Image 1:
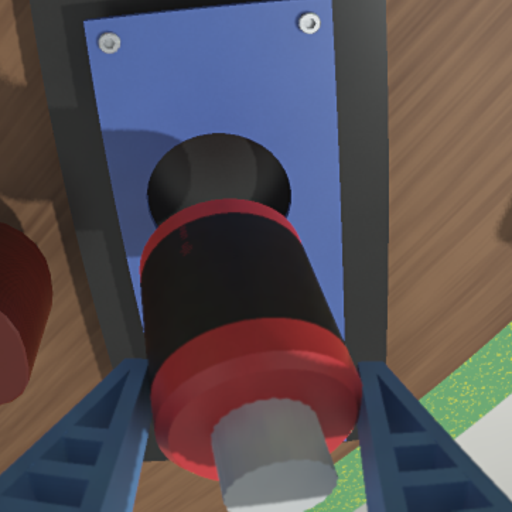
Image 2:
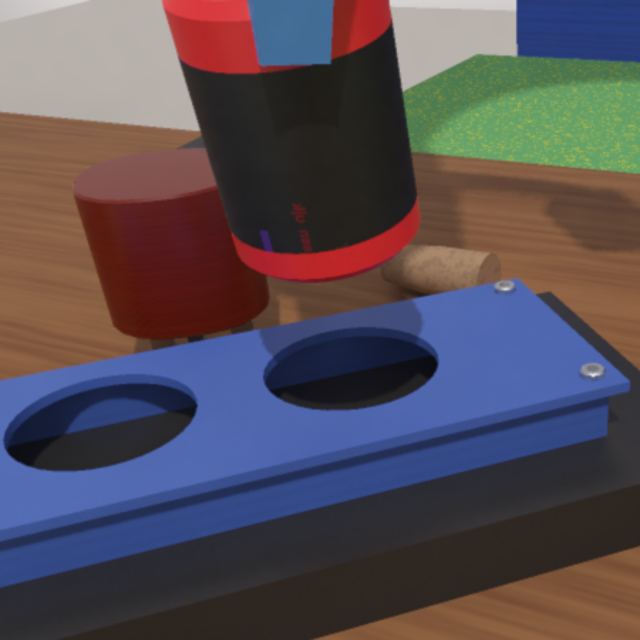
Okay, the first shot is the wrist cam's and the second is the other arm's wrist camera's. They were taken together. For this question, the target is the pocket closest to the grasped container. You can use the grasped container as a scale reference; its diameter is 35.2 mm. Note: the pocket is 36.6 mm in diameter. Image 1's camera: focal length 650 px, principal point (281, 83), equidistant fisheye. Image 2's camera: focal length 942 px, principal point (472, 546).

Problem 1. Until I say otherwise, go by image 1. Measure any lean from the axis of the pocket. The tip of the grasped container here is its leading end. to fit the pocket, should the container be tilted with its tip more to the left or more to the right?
right
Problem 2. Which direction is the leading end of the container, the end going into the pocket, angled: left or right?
left
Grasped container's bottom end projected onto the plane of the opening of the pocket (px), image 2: (348, 366)
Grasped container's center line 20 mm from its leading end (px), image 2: (307, 133)
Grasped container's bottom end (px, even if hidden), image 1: (220, 261)
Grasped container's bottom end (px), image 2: (330, 238)
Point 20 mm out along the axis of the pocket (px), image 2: (338, 273)
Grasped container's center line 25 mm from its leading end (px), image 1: (241, 343)
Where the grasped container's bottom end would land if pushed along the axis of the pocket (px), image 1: (218, 202)
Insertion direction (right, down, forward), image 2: [0.05, 0.78, 0.62]
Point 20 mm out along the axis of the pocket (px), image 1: (220, 242)
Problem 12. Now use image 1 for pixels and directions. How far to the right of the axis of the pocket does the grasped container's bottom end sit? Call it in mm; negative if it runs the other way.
-0.1
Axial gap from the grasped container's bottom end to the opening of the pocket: 27.0 mm
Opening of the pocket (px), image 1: (219, 200)
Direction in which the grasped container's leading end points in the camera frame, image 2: [0.09, 0.68, 0.73]
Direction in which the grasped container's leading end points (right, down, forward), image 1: [-0.22, -0.39, 0.89]
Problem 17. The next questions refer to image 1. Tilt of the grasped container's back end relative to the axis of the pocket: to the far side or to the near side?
Far side
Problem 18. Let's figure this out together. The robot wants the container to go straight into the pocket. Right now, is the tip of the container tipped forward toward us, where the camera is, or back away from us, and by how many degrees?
Forward toward us, 5.0 degrees.
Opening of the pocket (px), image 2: (351, 365)
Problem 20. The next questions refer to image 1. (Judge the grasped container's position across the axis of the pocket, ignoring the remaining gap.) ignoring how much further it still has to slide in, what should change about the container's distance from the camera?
make it closer
